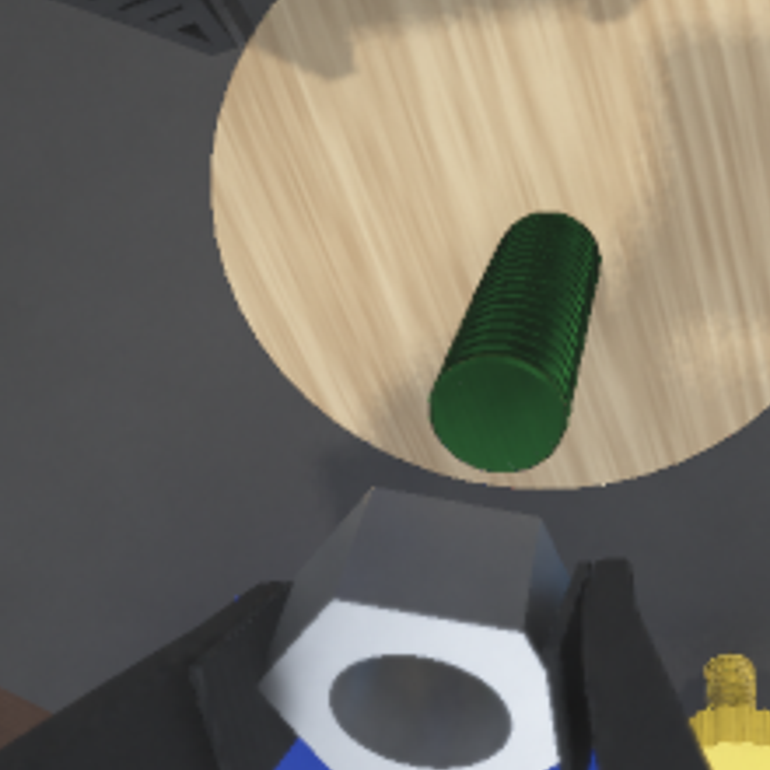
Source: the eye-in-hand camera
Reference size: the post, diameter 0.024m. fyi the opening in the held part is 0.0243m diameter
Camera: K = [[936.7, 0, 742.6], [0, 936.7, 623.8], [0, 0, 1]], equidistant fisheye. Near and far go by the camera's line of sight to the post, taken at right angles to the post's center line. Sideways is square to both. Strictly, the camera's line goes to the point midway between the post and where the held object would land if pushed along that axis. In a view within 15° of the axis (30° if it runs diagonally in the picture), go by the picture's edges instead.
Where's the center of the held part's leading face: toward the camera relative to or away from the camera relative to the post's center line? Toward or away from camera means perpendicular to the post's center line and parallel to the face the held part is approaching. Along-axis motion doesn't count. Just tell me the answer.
away

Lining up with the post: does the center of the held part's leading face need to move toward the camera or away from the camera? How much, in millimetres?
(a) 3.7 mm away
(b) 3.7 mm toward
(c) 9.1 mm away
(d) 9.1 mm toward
d
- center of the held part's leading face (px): (444,601)
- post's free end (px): (496,419)
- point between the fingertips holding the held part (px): (441,637)
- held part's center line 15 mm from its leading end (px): (426,683)
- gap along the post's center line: 33.9 mm
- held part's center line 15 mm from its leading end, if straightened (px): (424,681)
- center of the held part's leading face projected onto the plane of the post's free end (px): (483,461)
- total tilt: 2°
